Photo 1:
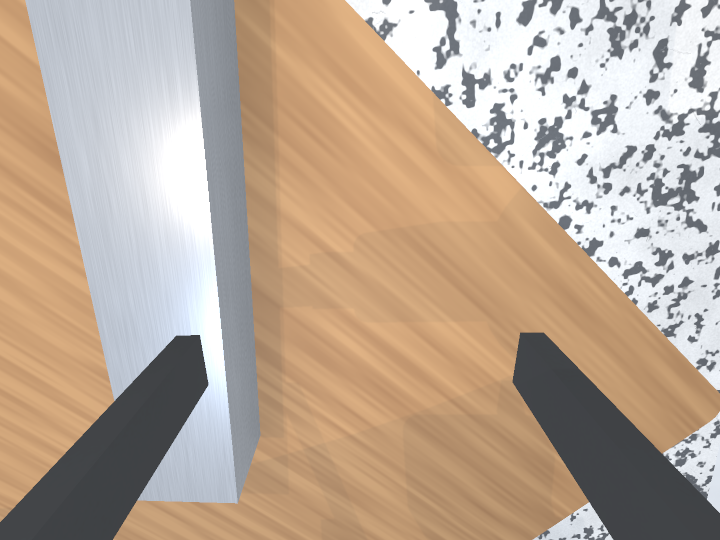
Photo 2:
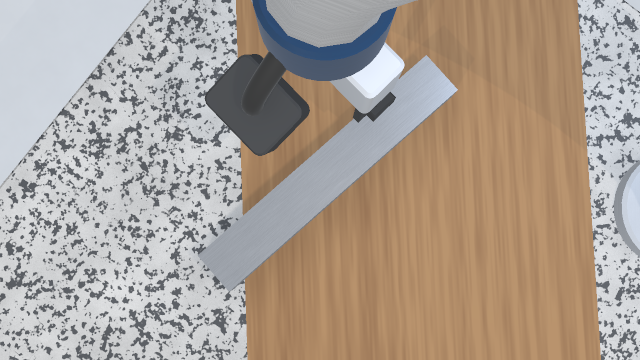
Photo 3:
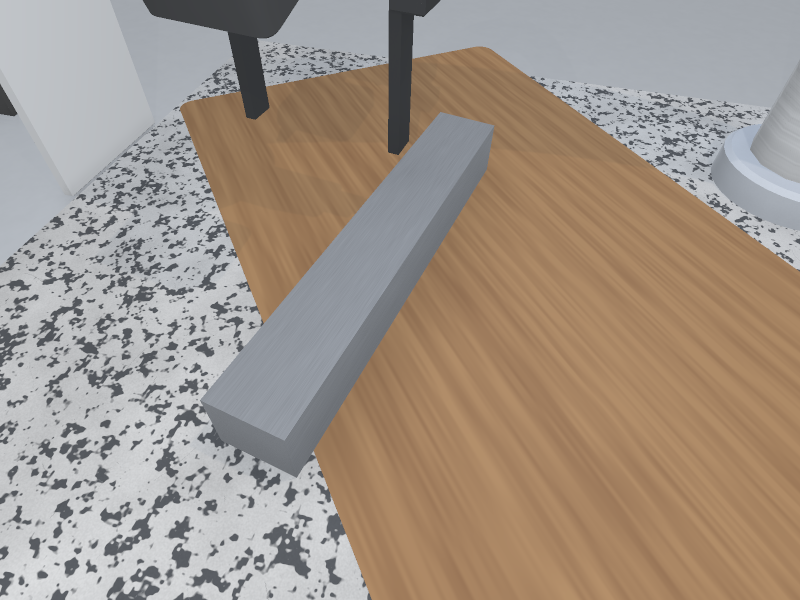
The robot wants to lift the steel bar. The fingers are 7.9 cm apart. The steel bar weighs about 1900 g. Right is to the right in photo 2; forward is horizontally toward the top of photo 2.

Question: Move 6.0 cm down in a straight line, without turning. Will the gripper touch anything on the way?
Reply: Yes.
